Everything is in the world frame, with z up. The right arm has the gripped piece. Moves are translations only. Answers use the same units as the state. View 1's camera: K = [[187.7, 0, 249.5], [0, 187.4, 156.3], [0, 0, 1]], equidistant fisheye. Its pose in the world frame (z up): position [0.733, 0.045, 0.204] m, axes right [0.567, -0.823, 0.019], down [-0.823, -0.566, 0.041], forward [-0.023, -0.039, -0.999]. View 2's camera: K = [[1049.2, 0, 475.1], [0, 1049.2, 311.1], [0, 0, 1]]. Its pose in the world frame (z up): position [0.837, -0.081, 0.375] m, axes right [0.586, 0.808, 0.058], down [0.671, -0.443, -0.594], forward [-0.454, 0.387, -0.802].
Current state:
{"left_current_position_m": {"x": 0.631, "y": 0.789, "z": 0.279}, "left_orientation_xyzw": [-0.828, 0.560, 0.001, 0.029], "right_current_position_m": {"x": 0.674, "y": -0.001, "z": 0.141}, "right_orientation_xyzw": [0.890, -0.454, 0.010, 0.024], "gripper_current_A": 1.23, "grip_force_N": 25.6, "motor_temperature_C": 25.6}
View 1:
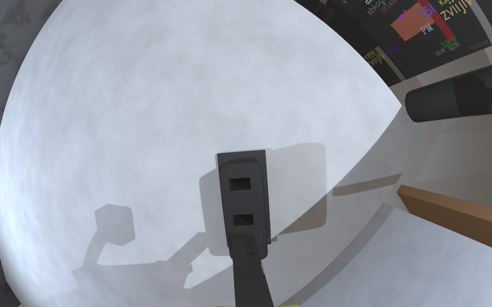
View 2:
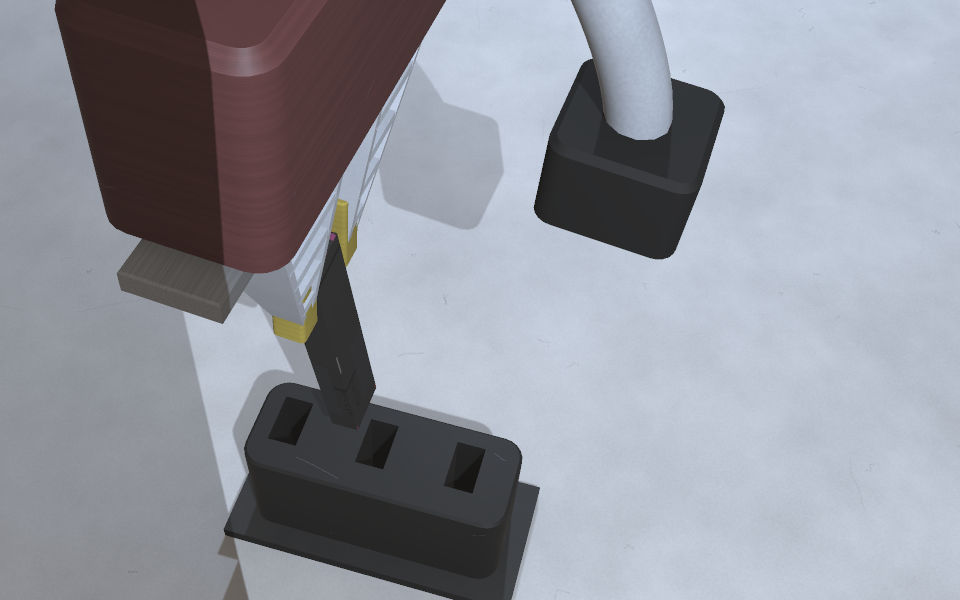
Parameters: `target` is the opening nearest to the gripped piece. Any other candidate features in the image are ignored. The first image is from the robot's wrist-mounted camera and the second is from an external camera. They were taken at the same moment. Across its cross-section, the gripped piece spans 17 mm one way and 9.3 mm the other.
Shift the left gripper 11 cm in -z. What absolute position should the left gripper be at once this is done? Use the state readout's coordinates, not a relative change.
{"x": 0.631, "y": 0.789, "z": 0.169}
